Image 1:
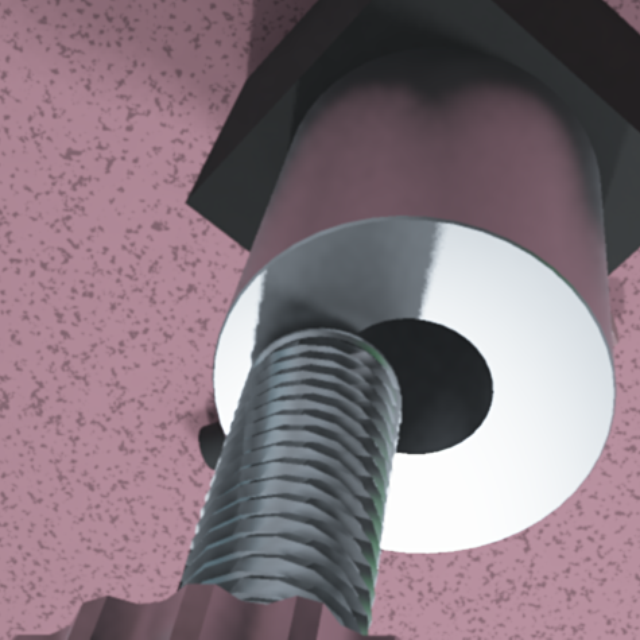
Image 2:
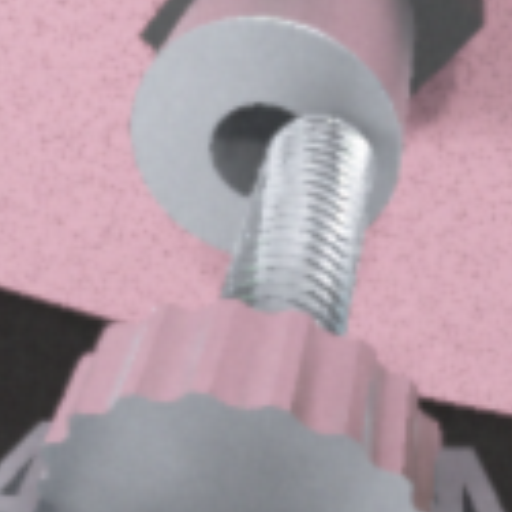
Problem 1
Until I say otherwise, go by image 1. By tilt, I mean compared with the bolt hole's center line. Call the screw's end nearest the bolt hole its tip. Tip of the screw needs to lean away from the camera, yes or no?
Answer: No
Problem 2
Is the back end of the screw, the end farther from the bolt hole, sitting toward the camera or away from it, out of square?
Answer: Toward the camera
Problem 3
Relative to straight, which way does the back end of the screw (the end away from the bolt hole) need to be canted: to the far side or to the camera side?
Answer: Far side
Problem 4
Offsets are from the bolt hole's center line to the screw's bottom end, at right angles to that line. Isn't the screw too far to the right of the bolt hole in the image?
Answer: No
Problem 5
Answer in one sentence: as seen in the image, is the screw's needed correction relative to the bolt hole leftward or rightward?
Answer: Its needed correction is rightward.
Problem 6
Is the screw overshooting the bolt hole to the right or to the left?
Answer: left
